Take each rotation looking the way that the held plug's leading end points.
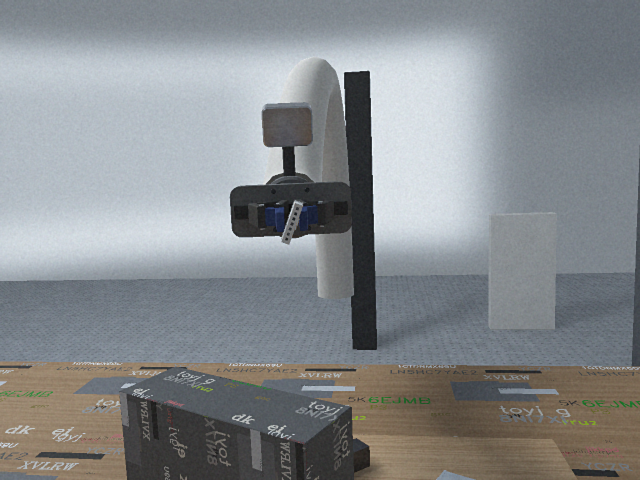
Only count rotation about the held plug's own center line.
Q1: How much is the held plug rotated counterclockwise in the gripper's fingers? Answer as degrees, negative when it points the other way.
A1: 22
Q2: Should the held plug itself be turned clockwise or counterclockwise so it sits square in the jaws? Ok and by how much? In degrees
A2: 22 deg clockwise
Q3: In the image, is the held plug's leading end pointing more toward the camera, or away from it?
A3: toward
